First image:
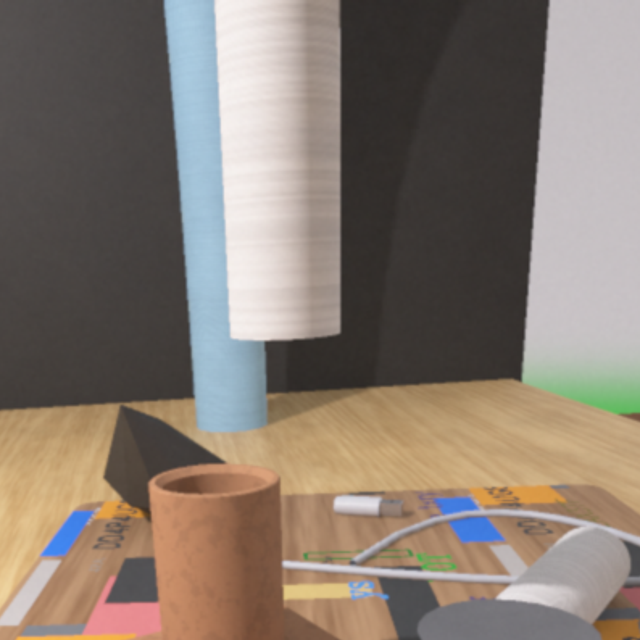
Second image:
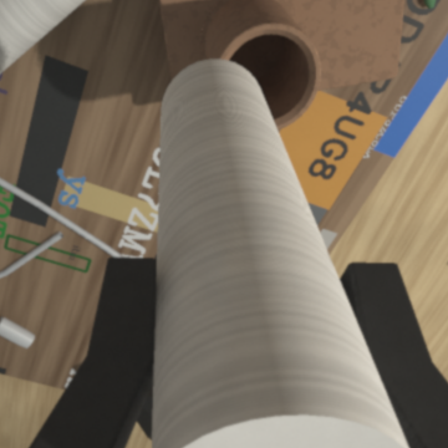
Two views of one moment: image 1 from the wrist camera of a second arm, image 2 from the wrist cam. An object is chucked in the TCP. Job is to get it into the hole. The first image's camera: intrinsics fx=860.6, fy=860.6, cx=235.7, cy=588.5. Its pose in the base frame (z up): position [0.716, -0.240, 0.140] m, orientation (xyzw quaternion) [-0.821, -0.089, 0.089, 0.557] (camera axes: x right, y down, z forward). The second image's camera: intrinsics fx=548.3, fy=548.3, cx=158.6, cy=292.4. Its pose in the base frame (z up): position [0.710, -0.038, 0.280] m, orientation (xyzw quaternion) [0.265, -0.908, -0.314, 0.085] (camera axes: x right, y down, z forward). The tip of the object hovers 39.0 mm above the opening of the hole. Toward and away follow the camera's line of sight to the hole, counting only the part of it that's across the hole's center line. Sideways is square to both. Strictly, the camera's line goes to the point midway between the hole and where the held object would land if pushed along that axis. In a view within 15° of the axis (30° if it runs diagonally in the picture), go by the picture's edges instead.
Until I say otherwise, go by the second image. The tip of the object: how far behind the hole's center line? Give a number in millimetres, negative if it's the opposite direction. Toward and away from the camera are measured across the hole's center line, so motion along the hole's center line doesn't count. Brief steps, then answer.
The second image: tip at (212, 112), hole at (266, 81)
The first image: tip at (285, 334), hole at (214, 478)
Let g be the gap along the axis, d the offset away from the second image's camera, and s the offset to the right in the second image
s ≈ -19.2 mm
In the second image it looks 0.1 mm out along the axis: 0.33 g + 0.93 d + 0.13 s = 0.1
In the first image it looks 38.7 mm out along the axis: 0.97 g + 0.19 d - 0.15 s = 38.7
Solving: g = 39.1 mm, d = -11.1 mm
Final answer: -11.1
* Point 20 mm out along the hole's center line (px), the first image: (210, 409)
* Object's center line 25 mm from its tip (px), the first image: (283, 236)
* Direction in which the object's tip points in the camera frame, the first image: [0.05, 0.93, 0.36]
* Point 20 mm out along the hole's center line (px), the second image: (275, 100)
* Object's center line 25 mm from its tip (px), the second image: (218, 146)
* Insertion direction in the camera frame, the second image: [0.01, -0.62, 0.79]
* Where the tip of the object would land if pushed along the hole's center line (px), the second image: (205, 73)
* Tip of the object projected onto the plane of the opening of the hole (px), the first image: (288, 471)
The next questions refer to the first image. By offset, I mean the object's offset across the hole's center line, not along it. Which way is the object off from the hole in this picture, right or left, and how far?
Right, 21.8 mm
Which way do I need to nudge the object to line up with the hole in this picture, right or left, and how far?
Left, 21.8 mm
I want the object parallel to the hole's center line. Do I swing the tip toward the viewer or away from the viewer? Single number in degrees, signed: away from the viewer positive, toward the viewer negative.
0
